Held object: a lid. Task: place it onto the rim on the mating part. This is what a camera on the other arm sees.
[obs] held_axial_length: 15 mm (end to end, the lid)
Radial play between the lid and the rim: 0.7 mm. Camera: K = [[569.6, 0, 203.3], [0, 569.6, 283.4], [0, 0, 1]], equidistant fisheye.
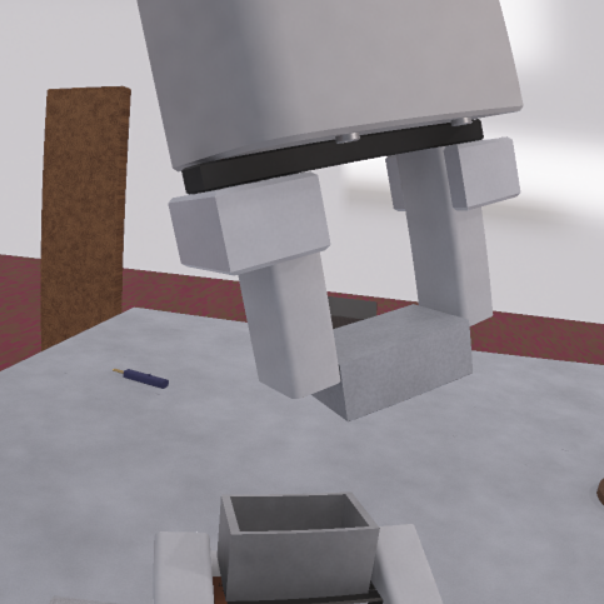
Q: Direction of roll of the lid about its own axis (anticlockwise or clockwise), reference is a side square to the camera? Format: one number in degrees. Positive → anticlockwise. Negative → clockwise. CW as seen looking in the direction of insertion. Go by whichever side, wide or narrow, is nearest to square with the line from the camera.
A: +29.3
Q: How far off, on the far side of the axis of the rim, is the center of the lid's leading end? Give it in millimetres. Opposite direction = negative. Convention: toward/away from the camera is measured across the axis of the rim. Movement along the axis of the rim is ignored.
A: +27
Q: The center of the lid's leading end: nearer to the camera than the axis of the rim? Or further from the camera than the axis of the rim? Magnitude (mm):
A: 27 mm further
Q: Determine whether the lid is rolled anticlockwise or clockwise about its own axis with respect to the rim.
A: Anticlockwise
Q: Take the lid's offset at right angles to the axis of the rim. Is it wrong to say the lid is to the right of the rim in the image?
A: No
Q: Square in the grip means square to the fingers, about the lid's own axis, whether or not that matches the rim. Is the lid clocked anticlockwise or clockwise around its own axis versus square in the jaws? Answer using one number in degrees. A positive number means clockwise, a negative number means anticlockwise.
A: +7.5
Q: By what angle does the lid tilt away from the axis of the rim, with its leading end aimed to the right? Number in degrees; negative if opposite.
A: +12.3
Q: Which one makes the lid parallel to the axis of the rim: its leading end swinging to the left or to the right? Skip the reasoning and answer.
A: Left
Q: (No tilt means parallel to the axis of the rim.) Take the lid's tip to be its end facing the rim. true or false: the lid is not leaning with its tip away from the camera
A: false
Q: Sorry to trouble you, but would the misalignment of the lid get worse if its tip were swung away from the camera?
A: Yes
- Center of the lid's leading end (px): (388, 383)
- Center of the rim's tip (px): (297, 511)
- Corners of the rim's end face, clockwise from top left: (221, 494), (351, 491), (380, 528), (231, 534)
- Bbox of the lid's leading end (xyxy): [304, 351, 472, 422]
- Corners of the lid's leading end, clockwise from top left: (304, 391), (418, 351), (472, 373), (347, 422)
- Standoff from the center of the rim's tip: 27 mm
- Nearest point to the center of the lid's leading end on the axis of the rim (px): (308, 402)
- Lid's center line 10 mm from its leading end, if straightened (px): (391, 346)
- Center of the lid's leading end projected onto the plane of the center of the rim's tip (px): (376, 478)
